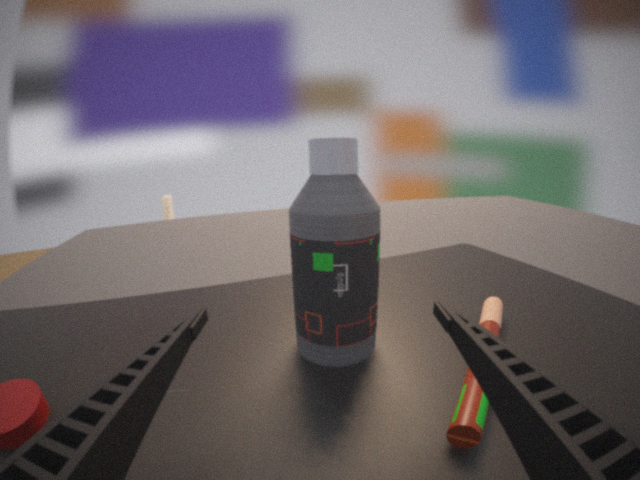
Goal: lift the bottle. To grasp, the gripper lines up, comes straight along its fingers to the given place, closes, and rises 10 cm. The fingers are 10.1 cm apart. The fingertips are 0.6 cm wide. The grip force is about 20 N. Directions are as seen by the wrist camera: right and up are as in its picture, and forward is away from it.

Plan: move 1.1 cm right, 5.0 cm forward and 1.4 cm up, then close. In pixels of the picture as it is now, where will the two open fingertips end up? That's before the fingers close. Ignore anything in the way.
(252, 272) and (421, 266)

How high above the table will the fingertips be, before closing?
5.5 cm

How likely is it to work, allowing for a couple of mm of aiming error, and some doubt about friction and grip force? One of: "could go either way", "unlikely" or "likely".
likely
